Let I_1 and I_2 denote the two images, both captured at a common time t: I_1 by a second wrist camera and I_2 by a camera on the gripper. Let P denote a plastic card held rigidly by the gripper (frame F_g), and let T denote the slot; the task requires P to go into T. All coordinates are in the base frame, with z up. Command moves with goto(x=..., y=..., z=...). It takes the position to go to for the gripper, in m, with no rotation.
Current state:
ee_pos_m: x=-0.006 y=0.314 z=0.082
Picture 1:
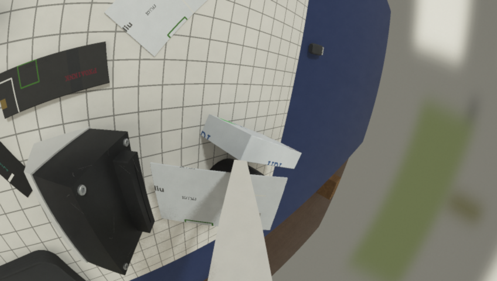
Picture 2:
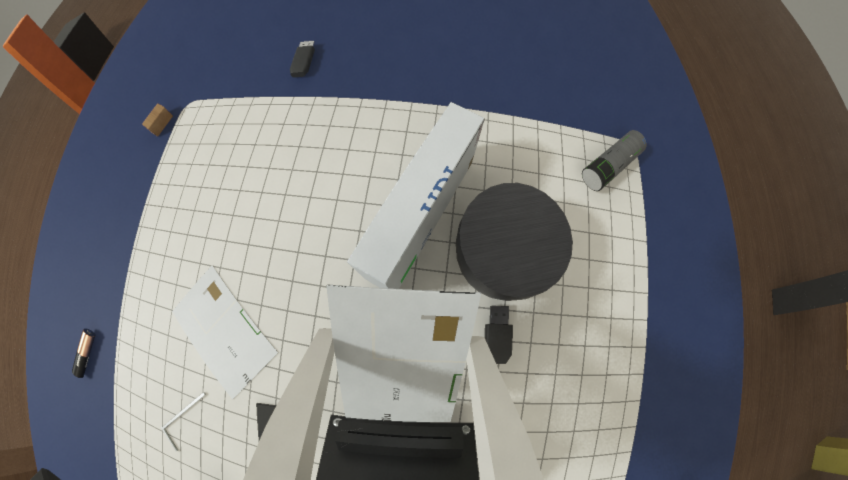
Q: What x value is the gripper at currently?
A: -0.006
